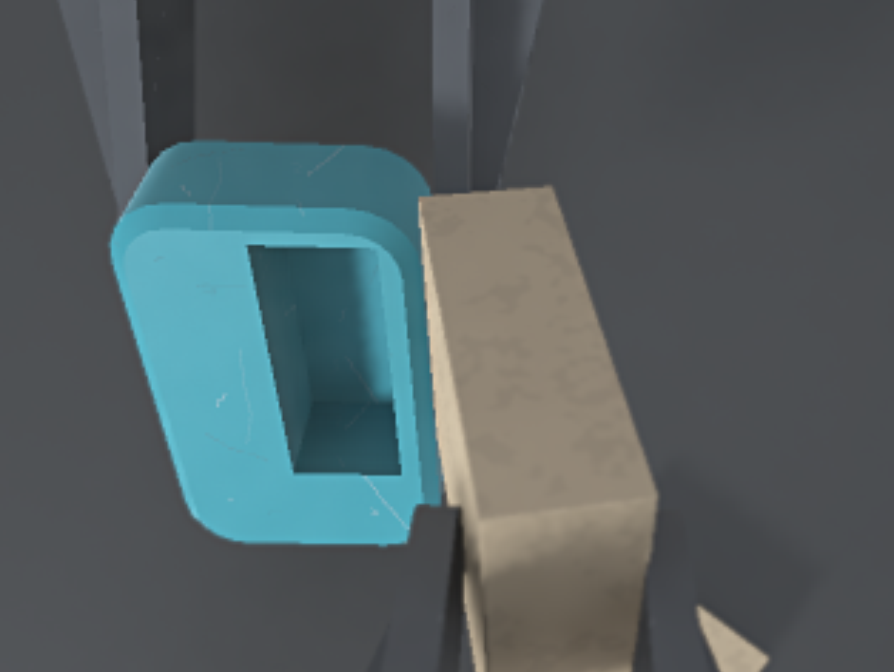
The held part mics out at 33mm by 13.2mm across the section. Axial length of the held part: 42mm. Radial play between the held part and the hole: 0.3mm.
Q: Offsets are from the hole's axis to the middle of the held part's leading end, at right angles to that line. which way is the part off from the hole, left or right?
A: right

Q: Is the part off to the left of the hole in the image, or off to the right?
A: It's off to the right.

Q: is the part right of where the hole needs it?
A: yes

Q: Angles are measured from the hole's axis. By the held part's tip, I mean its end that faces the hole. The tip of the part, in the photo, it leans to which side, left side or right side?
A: left

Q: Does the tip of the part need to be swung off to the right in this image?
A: Yes.

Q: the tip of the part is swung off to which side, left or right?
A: left

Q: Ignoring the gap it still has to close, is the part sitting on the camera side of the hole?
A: Yes

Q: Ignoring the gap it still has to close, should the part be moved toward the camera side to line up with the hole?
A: No

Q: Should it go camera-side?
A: No.
